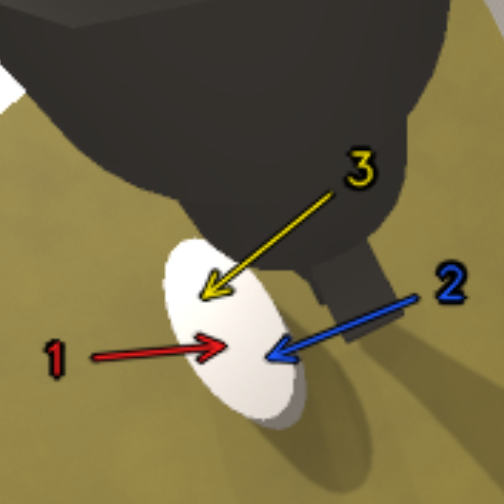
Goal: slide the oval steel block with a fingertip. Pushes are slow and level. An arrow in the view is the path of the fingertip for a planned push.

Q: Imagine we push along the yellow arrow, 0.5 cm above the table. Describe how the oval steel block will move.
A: It slides, and turns counterclockwise by about 35° (seen from above).
